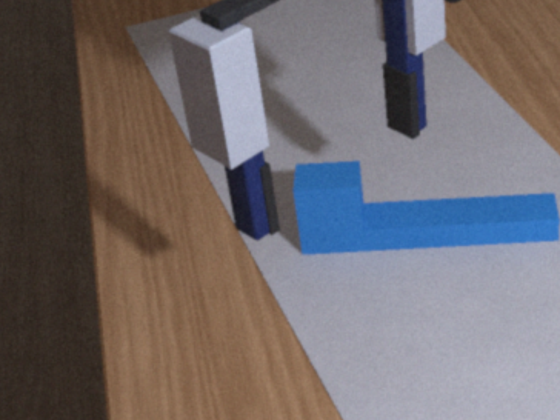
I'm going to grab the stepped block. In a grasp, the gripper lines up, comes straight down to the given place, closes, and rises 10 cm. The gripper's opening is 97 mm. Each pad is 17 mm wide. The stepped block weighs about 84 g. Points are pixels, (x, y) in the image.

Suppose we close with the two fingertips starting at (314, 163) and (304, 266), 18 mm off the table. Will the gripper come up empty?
No.
